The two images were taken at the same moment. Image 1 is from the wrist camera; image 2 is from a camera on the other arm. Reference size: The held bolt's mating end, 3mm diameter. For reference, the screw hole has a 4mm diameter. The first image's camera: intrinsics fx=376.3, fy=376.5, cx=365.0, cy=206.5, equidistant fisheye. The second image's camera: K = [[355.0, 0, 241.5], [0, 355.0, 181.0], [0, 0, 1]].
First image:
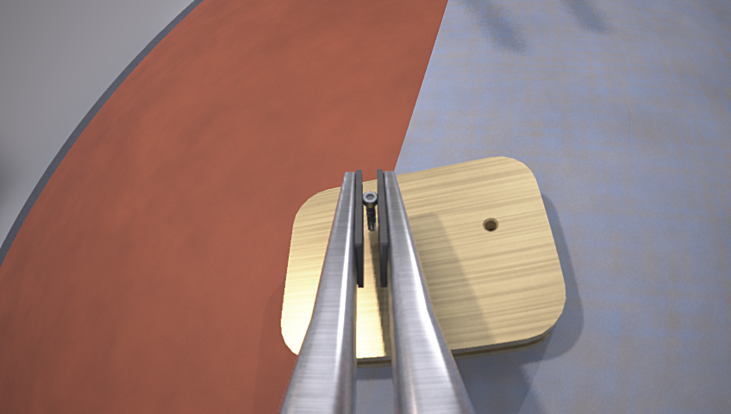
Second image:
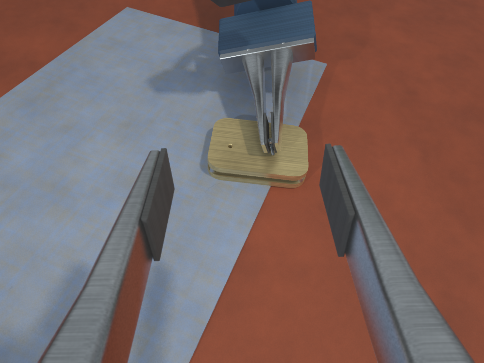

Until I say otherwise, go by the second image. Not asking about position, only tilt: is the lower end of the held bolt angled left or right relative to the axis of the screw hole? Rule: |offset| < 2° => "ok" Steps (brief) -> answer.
Lower end at (272, 154)
10 mm back along its center line: (271, 146)
If it were straight, that would be at (274, 146)
The difference has a component of 3.2 px left
At about 1.16 px/mm, that's 3.2 / 1.16 = 2.8 mm
Its tail end leans asin(2.8 / 10) = 16° that way, so its lower end points right
So: Right
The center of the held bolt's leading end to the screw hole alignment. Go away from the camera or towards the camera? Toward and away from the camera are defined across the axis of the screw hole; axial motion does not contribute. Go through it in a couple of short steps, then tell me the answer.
The second image: lower end at (272, 154), screw hole at (230, 146)
The first image: lower end at (372, 228), screw hole at (490, 224)
Let g be the gap along the axis, d the offset away from the second image's camera, and s the offset to the right in the second image
s ≈ 38.7 mm
In the second image it looks -4.4 mm out along the axis: 0.7 g + 0.71 d - 0.06 s = -4.4
In the first image it looks 2.5 mm out along the axis: 0.51 g - 0.86 d - 0.06 s = 2.5
Solving: g = 1.7 mm, d = -4.6 mm
So: Away
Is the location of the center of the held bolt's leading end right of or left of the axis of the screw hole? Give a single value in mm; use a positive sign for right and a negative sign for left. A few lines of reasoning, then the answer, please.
Lower end at (272, 154), screw hole at (230, 146)
Gap along the axis ≈ 1.6 mm
Pushed straight in, it lands at (272, 155)
Its miss has a component of 43.3 px right
Scale that way ≈ 1.12 px/mm
Offset = 43.3 / 1.12 = 38.7 mm
So: 38.7
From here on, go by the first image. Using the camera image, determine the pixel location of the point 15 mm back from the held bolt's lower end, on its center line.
(370, 201)
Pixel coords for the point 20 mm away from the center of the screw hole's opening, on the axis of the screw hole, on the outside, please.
(486, 186)
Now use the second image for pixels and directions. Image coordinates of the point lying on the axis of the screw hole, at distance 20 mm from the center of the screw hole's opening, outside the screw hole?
(231, 129)
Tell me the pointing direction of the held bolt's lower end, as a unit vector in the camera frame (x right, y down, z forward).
[0.20, 0.63, 0.75]
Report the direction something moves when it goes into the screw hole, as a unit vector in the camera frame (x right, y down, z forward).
[-0.07, 0.62, 0.78]
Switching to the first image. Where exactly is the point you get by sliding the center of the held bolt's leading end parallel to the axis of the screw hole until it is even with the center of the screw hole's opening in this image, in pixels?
(373, 230)
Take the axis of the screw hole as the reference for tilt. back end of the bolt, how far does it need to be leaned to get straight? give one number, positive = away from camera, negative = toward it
+4°
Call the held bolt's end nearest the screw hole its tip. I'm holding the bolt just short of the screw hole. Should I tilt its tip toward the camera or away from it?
Toward the camera.
